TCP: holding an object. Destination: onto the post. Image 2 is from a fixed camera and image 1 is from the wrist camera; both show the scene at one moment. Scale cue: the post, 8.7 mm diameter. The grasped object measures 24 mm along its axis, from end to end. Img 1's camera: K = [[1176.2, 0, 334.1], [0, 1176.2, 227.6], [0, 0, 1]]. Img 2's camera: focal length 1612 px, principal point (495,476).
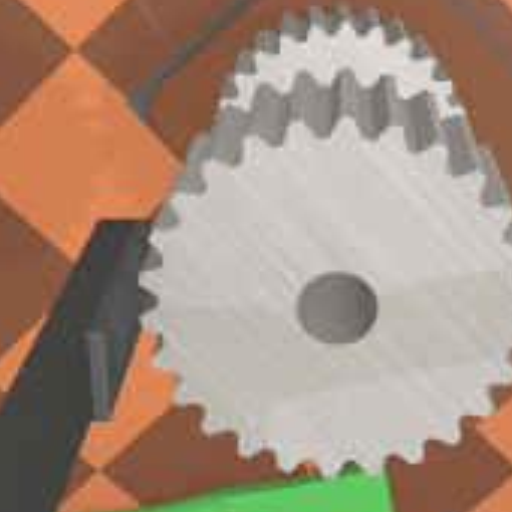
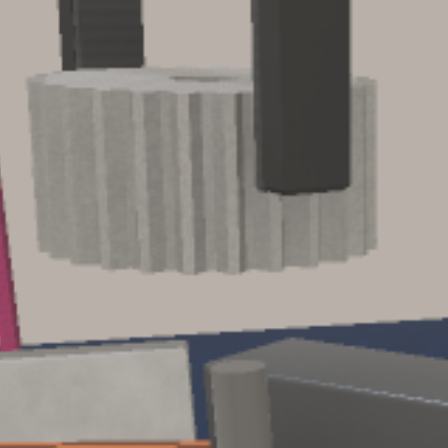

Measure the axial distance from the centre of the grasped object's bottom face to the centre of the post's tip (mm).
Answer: 20.2 mm
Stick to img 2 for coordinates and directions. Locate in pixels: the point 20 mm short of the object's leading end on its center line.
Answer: (205,106)
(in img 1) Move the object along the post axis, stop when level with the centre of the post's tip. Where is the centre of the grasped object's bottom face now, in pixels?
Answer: (334,193)
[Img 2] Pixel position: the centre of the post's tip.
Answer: (238,366)
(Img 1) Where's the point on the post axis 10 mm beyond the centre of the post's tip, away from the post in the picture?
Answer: (351,240)
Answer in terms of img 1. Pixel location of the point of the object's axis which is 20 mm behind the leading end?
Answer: (337,295)
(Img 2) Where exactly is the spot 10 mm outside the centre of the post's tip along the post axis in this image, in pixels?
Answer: (233,303)
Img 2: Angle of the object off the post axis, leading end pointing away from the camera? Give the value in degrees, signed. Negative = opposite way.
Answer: 1
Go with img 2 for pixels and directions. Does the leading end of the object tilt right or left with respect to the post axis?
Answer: Left
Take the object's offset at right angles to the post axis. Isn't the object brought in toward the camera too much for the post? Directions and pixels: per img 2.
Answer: Yes
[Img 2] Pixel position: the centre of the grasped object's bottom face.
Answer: (210,242)
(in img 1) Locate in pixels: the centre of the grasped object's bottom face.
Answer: (338,236)
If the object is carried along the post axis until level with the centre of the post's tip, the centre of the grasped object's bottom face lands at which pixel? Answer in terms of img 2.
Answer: (221,374)
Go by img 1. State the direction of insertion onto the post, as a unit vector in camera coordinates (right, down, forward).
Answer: [-0.03, -0.34, 0.94]
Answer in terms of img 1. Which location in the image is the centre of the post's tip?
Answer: (349,219)
